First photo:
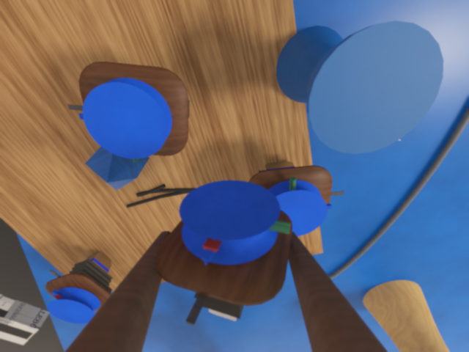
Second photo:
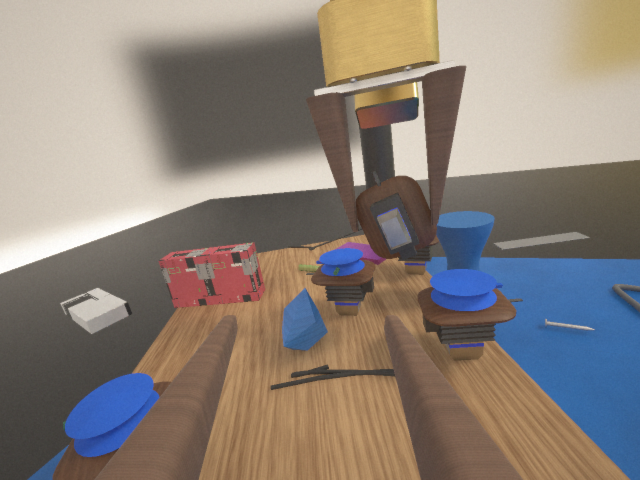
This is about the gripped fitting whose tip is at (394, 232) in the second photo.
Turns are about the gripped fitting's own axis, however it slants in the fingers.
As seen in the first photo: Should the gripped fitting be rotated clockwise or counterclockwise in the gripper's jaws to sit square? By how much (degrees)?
Counterclockwise, 18°
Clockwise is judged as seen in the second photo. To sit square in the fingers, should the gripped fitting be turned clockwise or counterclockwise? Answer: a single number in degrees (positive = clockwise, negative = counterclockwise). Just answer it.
18
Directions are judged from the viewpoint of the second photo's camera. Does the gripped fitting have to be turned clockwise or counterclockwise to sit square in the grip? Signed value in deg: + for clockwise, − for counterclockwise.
18
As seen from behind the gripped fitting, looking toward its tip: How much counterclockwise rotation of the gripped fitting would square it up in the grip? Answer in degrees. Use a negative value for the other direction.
18
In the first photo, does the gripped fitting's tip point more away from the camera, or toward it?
Away
